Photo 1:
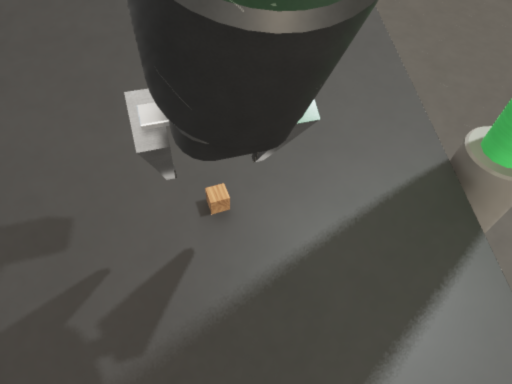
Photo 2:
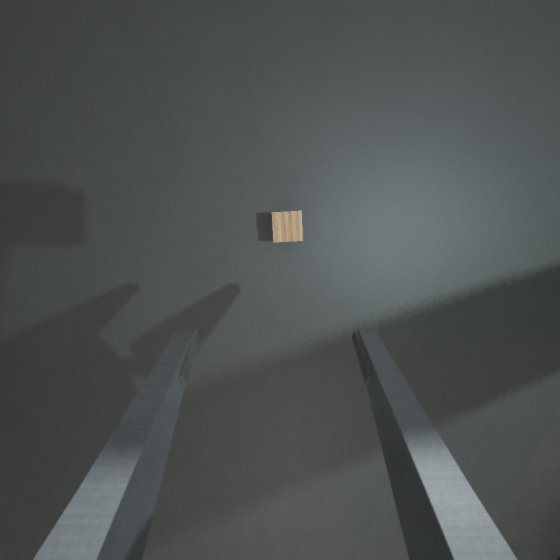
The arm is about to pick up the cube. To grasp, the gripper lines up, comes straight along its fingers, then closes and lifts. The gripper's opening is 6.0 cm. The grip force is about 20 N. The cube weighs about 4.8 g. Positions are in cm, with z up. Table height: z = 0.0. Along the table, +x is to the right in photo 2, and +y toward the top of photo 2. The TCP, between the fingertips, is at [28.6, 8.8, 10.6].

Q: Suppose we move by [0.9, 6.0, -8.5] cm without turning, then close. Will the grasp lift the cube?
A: No

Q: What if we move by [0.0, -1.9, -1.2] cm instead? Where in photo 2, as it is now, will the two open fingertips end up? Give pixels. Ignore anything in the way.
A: [209, 363] and [342, 362]

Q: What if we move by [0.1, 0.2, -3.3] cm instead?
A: [219, 303] and [337, 303]

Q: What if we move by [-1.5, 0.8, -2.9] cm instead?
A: [182, 294] and [306, 293]

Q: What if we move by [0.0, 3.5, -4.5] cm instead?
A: [218, 237] and [332, 237]

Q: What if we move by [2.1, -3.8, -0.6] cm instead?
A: [256, 410] and [392, 409]

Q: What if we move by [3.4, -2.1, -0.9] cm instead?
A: [285, 370] and [421, 369]

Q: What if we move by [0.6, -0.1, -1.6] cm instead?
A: [221, 322] and [354, 321]
